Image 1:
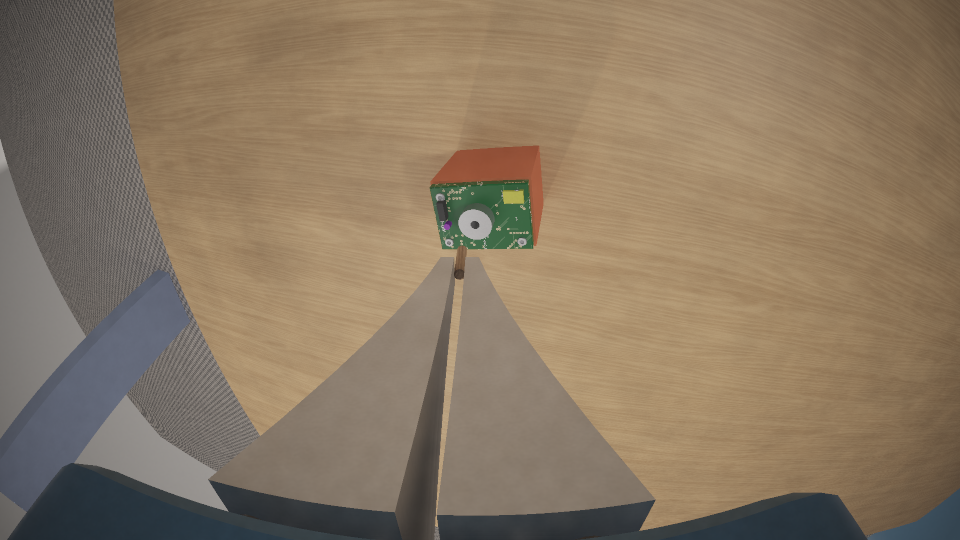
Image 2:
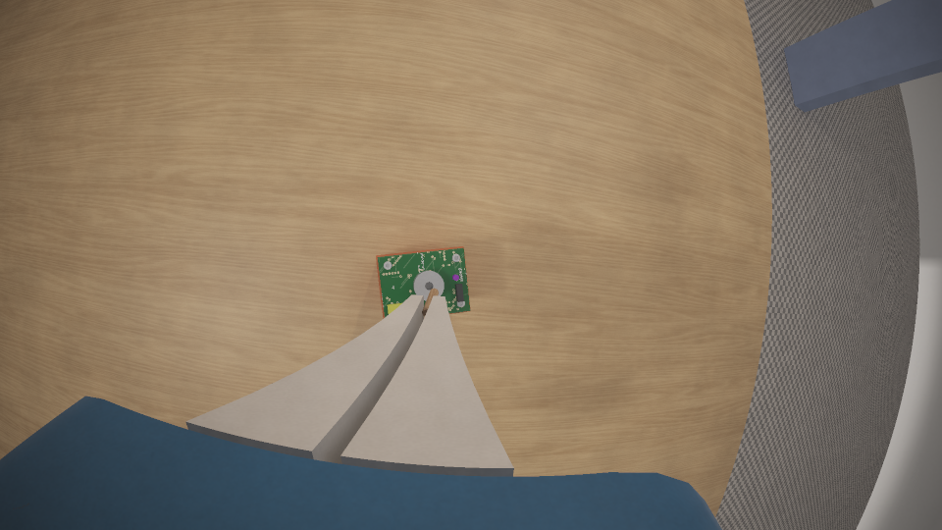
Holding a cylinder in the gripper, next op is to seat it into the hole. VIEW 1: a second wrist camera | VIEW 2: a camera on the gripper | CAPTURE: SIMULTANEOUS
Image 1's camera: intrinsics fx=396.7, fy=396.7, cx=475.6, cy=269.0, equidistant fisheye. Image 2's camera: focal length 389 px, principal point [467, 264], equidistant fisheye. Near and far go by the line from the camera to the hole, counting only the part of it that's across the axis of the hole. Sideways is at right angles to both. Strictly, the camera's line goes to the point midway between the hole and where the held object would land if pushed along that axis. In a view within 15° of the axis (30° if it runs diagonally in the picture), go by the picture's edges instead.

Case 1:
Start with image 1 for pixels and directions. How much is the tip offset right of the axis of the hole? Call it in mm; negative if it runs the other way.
-1

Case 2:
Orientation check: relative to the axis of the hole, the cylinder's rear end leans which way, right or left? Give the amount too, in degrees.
6 degrees right

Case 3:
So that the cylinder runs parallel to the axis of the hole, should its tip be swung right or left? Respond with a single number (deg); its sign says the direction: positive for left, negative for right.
-6

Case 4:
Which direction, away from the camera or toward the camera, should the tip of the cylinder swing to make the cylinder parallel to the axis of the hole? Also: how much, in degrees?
17 degrees toward

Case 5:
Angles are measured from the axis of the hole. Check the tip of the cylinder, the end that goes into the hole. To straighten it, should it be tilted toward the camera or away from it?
Toward the camera

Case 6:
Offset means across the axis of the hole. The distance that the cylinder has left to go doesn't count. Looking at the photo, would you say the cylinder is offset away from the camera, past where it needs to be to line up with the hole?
No

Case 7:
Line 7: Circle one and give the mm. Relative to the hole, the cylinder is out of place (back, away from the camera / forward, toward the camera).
Forward, toward the camera, 1 mm
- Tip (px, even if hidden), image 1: [462, 249]
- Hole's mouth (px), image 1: [475, 224]
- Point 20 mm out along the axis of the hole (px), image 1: [465, 244]
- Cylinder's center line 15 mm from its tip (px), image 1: [460, 261]
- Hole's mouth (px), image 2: [429, 286]
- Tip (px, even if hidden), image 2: [434, 292]
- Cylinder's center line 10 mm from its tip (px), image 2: [432, 298]
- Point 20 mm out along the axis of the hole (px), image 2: [433, 288]
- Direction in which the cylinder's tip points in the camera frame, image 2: [0.03, -0.23, 0.97]
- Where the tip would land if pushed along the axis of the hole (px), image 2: [429, 288]
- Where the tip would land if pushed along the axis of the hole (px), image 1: [474, 222]
